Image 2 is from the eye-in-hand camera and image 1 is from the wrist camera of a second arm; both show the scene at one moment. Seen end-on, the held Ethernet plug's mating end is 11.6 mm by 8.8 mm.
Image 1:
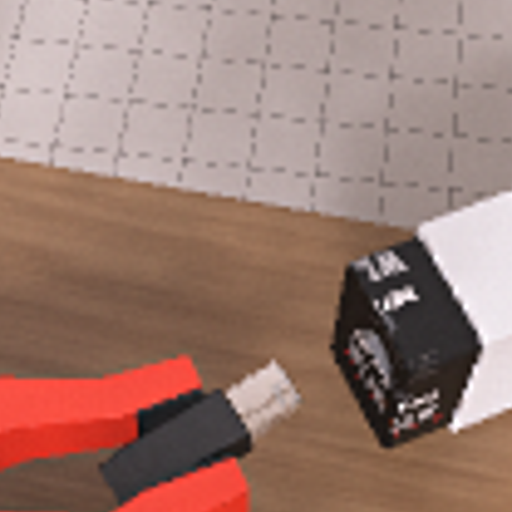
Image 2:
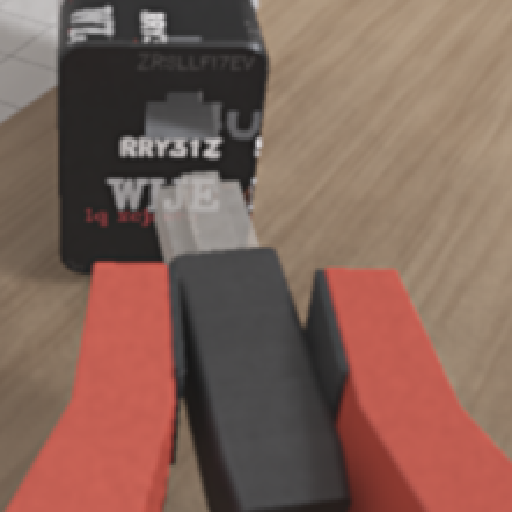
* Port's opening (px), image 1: (377,354)
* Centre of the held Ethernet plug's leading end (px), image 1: (289,385)
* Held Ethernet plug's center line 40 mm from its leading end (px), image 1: (149,473)
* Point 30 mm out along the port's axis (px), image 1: (266,397)
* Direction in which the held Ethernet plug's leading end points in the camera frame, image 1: [0.85, -0.53, 0.07]
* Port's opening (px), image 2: (182,121)
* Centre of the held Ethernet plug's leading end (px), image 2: (195,198)
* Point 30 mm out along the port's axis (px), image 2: (197,237)
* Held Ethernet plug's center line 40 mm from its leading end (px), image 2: (265,448)
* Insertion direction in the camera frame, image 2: [-0.01, -0.58, 0.81]
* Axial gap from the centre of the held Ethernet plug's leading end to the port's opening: 24 mm
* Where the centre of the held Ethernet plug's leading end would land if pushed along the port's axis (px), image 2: (183,109)
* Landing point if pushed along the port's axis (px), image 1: (379,349)
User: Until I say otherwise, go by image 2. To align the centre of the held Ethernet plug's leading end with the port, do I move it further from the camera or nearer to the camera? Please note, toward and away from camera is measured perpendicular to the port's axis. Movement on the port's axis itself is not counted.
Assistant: Further
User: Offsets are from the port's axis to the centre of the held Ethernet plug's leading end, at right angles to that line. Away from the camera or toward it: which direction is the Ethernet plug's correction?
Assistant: Away from the camera.
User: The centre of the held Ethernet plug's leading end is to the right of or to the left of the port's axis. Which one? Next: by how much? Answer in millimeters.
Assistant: 0 mm
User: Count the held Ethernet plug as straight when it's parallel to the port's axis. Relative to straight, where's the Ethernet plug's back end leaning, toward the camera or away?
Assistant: It's leaning away from the camera.
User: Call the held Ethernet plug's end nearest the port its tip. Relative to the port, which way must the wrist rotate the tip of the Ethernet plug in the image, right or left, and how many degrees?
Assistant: Right, 6 degrees
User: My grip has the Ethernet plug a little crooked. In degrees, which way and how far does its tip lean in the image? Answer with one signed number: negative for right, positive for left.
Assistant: 6°
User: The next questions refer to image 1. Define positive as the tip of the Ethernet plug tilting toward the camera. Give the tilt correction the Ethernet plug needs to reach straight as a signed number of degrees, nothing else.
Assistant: -6
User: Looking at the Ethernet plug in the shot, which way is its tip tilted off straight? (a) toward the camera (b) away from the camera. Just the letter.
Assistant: a
